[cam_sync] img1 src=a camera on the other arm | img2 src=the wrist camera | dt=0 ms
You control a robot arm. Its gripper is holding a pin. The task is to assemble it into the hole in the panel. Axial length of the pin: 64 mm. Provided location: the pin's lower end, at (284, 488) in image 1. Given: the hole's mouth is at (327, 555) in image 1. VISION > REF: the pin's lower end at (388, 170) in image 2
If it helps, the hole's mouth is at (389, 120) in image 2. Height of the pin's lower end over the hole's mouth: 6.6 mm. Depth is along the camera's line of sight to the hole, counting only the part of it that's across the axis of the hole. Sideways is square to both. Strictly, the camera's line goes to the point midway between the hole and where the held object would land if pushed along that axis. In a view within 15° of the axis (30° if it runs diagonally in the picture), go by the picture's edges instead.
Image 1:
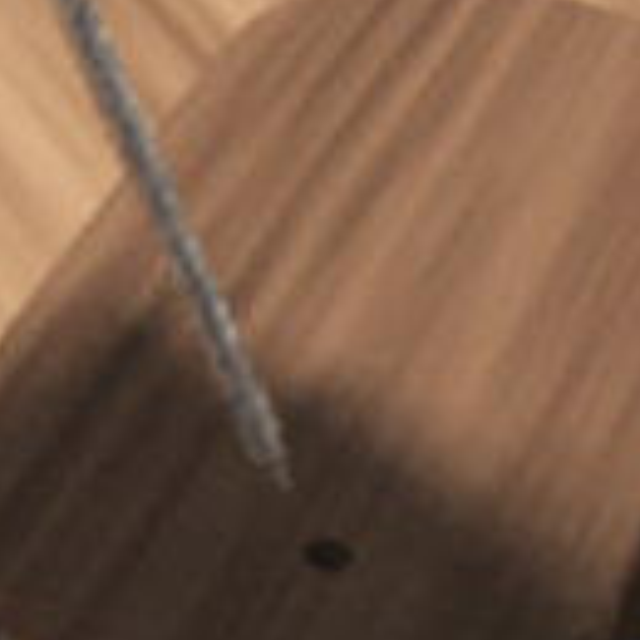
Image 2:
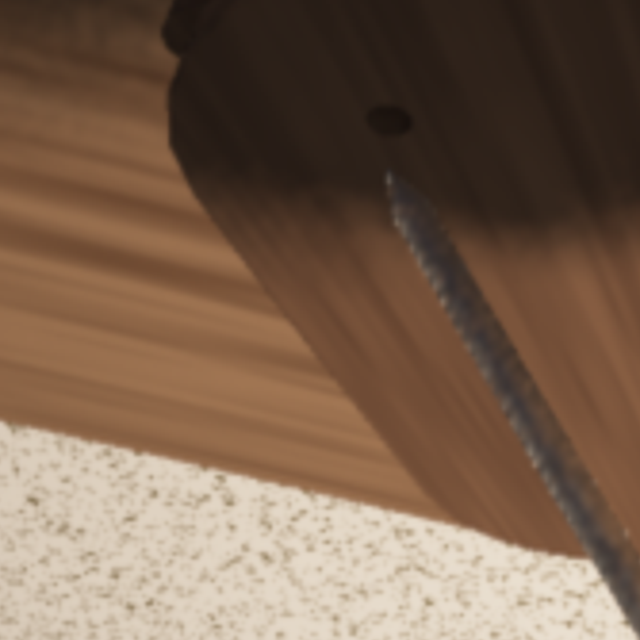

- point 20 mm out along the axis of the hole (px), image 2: (324, 390)
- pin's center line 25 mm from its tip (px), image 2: (581, 501)
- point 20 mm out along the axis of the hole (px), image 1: (354, 298)
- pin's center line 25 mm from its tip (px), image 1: (115, 105)
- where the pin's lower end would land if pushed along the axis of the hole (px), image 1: (277, 567)
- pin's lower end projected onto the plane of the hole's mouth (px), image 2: (410, 89)
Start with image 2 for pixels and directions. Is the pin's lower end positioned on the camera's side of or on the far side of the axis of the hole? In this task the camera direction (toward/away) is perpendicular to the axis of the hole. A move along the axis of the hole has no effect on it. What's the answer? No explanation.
camera's side
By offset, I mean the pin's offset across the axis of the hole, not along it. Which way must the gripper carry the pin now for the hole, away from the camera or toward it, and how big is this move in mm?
Away from the camera, 3.2 mm.
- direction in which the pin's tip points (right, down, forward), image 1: [0.41, 0.87, 0.28]
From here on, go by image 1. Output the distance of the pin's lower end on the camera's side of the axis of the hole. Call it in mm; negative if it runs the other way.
1.5
